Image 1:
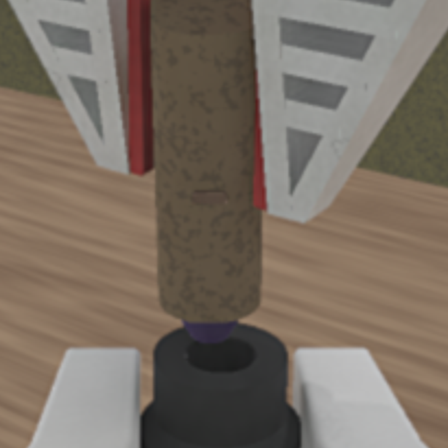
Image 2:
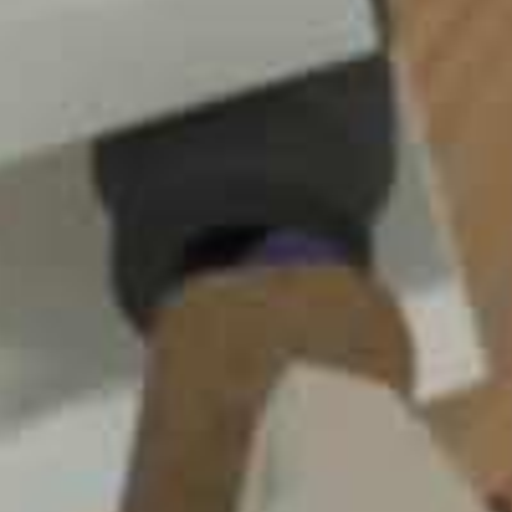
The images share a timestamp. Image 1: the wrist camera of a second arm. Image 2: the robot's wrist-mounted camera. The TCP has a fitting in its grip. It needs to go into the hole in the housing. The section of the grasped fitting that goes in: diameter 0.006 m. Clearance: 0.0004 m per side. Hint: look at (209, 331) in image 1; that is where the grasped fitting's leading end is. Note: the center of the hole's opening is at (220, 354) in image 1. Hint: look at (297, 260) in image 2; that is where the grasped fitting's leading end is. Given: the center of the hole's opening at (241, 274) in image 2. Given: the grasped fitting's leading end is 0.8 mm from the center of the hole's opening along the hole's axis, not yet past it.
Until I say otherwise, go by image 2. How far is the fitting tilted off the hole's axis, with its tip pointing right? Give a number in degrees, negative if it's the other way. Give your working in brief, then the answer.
Tip at (297, 260)
10 mm back along its center line: (275, 417)
If it were straight, that would be at (298, 416)
The difference has a component of 22.6 px left
At about 21.44 px/mm, that's 22.6 / 21.44 = 1.1 mm
Its rear end leans asin(1.1 / 10) = 6° that way, so its tip points right
So: 6
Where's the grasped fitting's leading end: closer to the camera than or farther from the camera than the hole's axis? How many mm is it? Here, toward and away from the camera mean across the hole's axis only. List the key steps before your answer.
Image 2: tip at (297, 260), hole at (241, 274)
Image 1: tip at (209, 331), hole at (220, 354)
Let g be the gap along the axis, d the offset away from image 2's camera, and s the offset to the right in image 2
s ≈ 2.8 mm
In image 2 it looks -0.7 mm out along the axis: 0.71 g + 0.71 d - 0.01 s = -0.7
In image 1 it looks 2.2 mm out along the axis: 0.86 g - 0.11 d + 0.49 s = 2.2
Solving: g = 0.7 mm, d = -1.7 mm
So: closer, 1.7 mm
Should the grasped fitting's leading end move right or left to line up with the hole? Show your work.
Tip at (297, 260), hole at (241, 274)
Gap along the axis ≈ 0.8 mm
Pushed straight in, it lands at (297, 249)
Its miss has a component of 55.6 px right
Scale that way ≈ 19.79 px/mm
Offset = 55.6 / 19.79 = 2.8 mm
So: left
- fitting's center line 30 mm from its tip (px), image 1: (207, 62)
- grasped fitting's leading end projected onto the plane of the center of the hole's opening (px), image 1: (209, 338)
